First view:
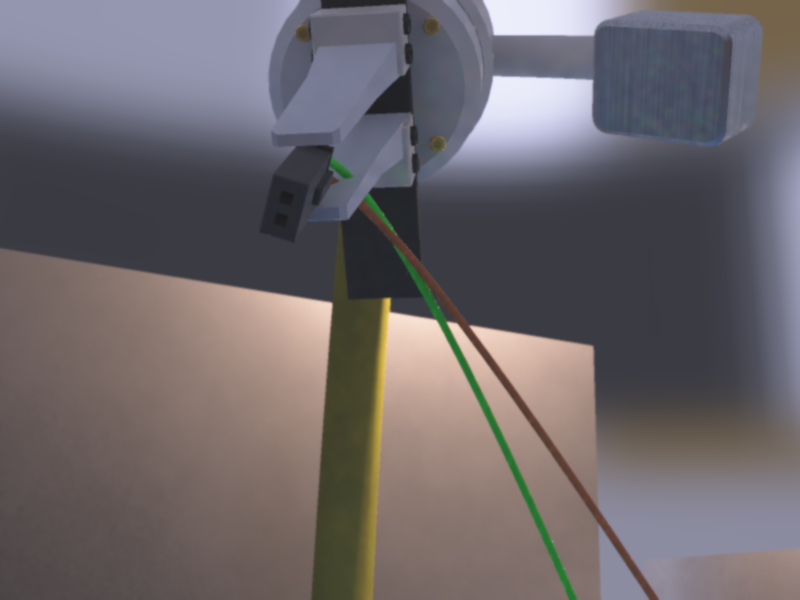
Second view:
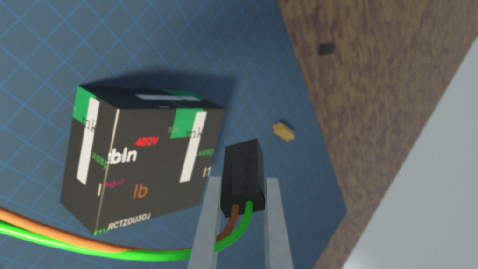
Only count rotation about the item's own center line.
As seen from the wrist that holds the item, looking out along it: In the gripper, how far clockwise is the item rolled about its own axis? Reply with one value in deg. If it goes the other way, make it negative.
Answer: -20.0
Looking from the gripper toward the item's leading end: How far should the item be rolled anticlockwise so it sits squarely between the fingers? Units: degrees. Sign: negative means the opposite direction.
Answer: -20.0
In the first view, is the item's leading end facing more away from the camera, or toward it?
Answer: toward
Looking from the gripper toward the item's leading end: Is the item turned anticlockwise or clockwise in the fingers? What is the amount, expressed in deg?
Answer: anticlockwise, 20.0 deg
